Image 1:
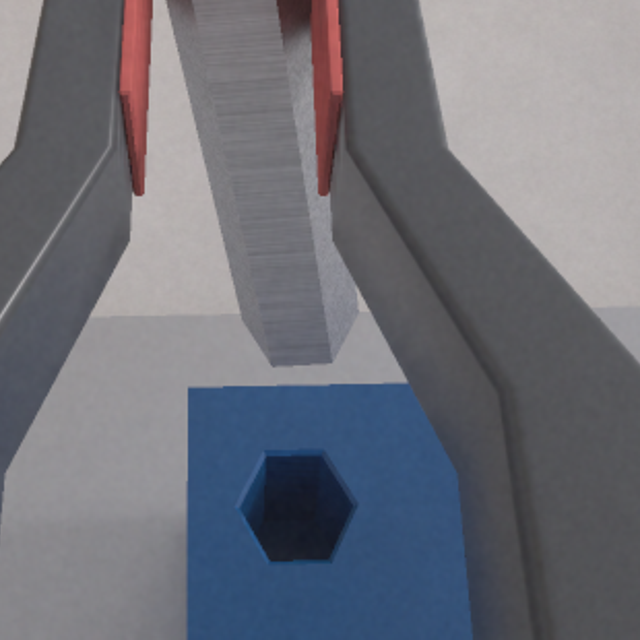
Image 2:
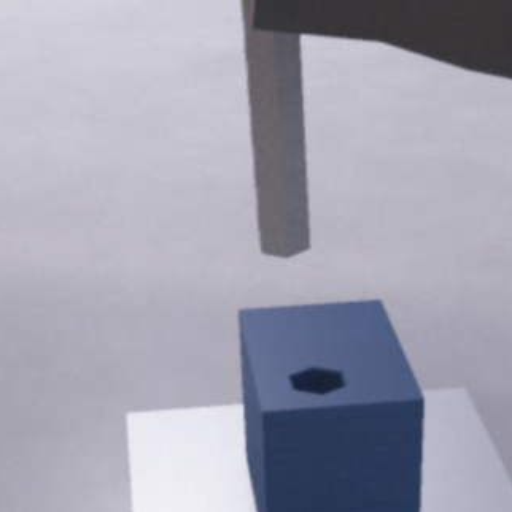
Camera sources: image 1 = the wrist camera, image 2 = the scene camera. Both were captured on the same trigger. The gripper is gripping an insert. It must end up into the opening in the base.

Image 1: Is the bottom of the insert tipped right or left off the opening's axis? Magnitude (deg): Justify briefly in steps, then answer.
Bottom at x=301, y=320
50 mm back along its center line: x=249, y=33
If it were straight, that would be at x=321, y=49
The difference has a component of 73.5 px left
At about 11.4 px/mm, that's 73.5 / 11.4 = 6.4 mm
Its tail end leans asin(6.4 / 50) = 7° that way, so its bottom points right
Answer: Right, 7 deg

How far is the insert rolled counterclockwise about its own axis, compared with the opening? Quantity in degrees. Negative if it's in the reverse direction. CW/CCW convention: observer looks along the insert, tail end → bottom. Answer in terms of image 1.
-1

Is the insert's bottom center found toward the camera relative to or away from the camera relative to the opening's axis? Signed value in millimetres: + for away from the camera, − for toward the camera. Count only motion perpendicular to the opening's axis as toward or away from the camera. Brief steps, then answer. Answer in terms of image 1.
Image 1: bottom at x=301, y=320, opening at x=296, y=505
Image 2: bottom at x=284, y=246, opening at x=317, y=380
Let g be the gap along the axis, d the offset away from image 1's camera, and s the offset to the right in image 1
s ≈ -1.3 mm
In image 1 it looks 18.7 mm out along the axis: 0.33 g + 0.94 d + 0.01 s = 18.7
In image 2 it looks 31.1 mm out along the axis: 0.89 g + 0.45 s = 31.1
Solving: g = 35.6 mm, d = 7.4 mm
Answer: 7.4

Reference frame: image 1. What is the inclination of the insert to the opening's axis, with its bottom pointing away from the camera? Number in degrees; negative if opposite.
-2

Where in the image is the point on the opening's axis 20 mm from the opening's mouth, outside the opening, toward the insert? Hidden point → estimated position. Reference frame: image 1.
x=302, y=442

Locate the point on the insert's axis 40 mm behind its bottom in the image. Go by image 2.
x=274, y=77

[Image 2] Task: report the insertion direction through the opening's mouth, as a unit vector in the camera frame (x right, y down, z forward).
[0.01, 0.81, 0.59]

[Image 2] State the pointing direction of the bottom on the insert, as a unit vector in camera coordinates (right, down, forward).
[0.04, 0.73, 0.69]

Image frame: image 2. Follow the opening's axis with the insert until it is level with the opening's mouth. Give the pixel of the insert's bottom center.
x=288, y=383

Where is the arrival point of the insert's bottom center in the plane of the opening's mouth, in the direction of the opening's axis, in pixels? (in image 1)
x=291, y=445
